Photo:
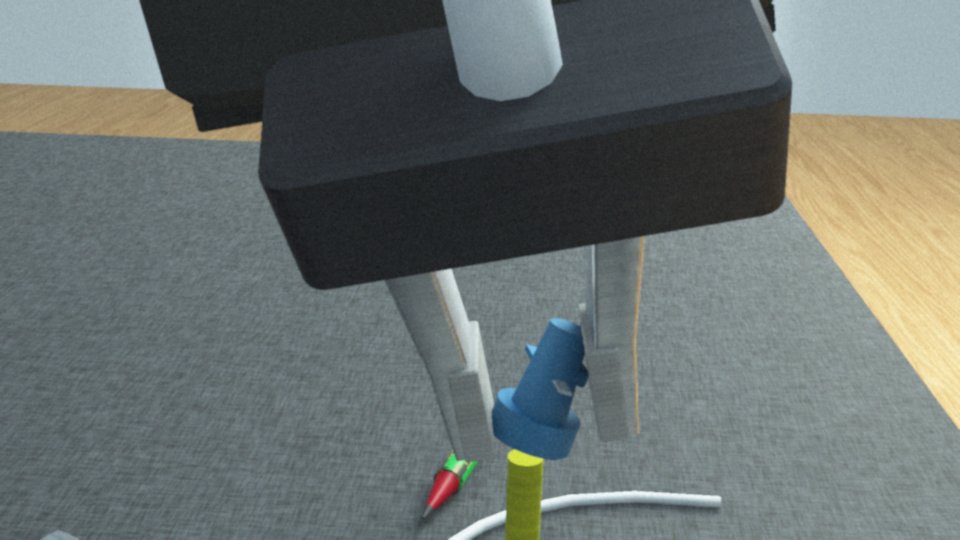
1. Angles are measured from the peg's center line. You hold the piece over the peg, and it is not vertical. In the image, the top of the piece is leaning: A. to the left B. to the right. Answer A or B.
B

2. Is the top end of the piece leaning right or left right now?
Right

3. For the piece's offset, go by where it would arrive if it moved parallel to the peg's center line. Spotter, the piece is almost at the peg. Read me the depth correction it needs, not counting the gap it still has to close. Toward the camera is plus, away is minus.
-17.6 mm

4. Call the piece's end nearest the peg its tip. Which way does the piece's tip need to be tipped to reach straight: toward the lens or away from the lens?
Away from the lens, by 7°.
